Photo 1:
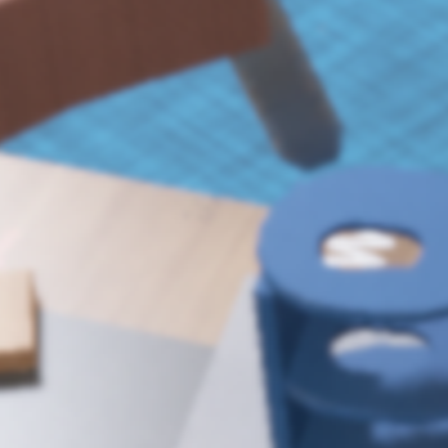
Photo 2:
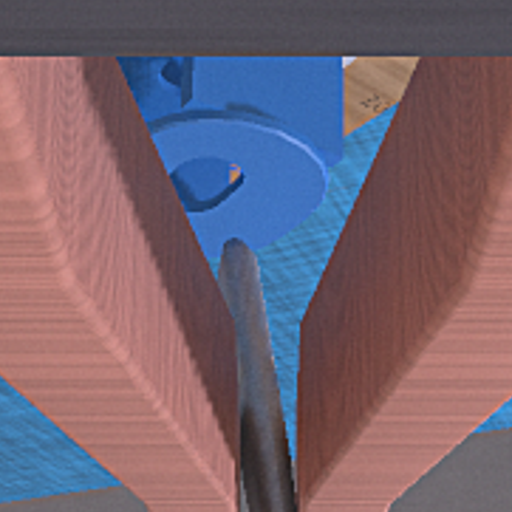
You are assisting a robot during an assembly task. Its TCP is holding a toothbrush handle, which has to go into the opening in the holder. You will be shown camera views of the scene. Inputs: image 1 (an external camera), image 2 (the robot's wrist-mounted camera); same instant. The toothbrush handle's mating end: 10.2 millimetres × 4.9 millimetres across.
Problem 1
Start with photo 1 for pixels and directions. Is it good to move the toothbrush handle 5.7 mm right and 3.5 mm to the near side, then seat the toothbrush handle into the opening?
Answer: No. Tilt the toothbrush handle's back end 17° right and 3° to the near side, pivoting on its leading end. Roll it 22° clockwise, as seen from its back end. Then make that move, and slide it straight in.

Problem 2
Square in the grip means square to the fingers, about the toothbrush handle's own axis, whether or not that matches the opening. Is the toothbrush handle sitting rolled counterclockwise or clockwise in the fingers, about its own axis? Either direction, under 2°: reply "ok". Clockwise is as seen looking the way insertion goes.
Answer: clockwise
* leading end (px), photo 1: (320, 161)
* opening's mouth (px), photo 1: (370, 247)
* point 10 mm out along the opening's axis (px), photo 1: (365, 192)
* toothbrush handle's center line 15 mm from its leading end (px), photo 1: (280, 80)
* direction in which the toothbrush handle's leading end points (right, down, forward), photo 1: [0.37, 0.72, 0.59]
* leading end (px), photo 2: (232, 254)
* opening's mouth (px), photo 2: (199, 185)
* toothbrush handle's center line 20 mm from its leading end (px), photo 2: (249, 365)
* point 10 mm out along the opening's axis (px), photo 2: (198, 248)
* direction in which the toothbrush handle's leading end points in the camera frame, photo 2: [-0.13, -0.85, 0.51]
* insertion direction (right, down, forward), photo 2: [0.00, -0.96, 0.26]
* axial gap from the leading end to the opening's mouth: 13.5 mm
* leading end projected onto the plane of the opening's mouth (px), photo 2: (232, 167)
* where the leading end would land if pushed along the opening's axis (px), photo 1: (328, 235)
